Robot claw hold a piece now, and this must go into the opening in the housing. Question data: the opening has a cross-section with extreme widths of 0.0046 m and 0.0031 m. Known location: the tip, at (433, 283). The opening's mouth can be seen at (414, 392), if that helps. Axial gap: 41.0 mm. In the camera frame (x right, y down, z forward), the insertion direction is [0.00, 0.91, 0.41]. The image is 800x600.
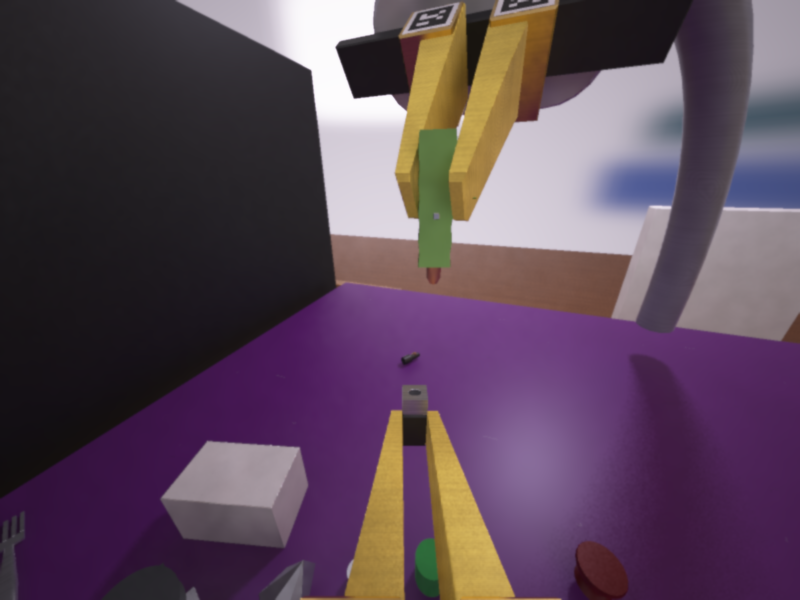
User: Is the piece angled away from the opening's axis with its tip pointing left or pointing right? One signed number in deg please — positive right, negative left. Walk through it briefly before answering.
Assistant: Tip at (433, 283)
30 mm back along its center line: (436, 173)
If it were straight, that would be at (439, 173)
The difference has a component of 3.1 px left
At about 3.98 px/mm, that's 3.1 / 3.98 = 0.8 mm
Its rear end leans asin(0.8 / 30) = 2° that way, so its tip points right
So: 2
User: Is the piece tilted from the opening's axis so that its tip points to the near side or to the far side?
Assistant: Far side
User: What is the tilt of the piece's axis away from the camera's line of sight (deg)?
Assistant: 66
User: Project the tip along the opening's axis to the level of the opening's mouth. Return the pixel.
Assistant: (427, 389)
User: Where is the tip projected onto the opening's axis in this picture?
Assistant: (418, 284)
